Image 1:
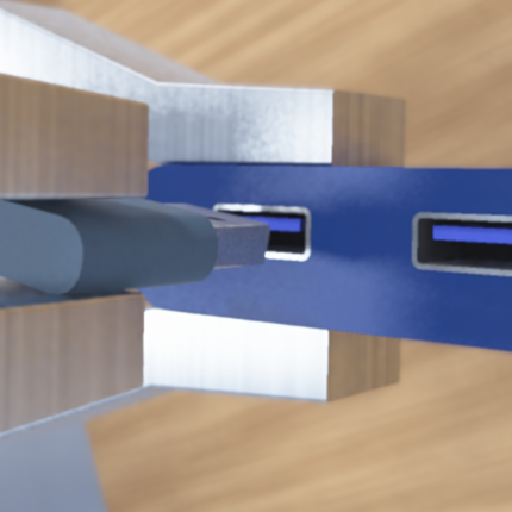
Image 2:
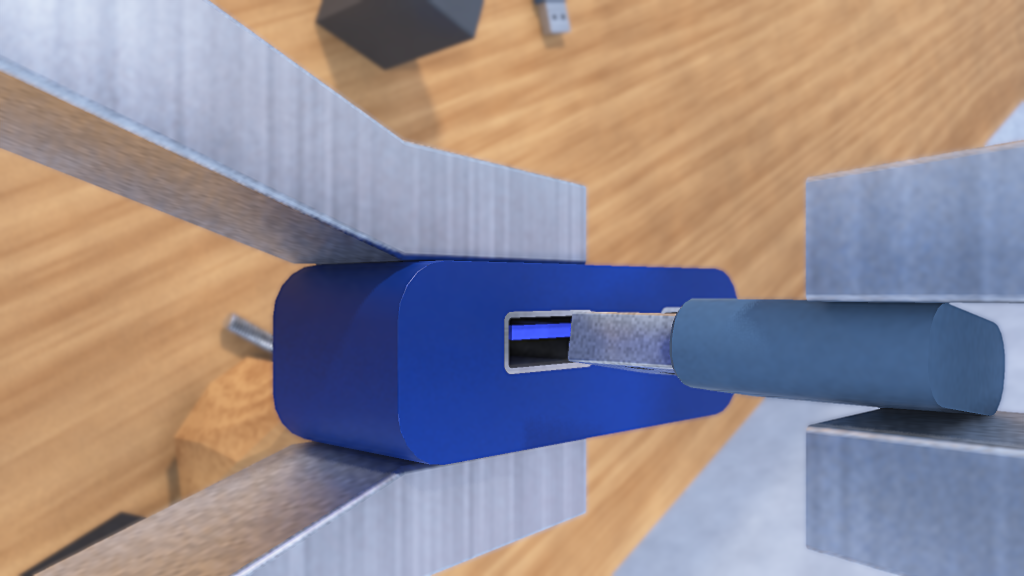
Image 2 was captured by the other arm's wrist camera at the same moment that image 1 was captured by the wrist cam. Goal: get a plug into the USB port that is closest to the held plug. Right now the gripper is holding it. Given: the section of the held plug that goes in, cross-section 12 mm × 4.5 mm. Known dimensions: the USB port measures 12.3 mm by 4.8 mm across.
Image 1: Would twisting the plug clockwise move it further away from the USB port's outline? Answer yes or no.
Yes
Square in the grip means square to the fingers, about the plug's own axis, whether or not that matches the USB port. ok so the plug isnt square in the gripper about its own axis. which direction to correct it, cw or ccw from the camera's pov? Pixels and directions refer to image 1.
ccw
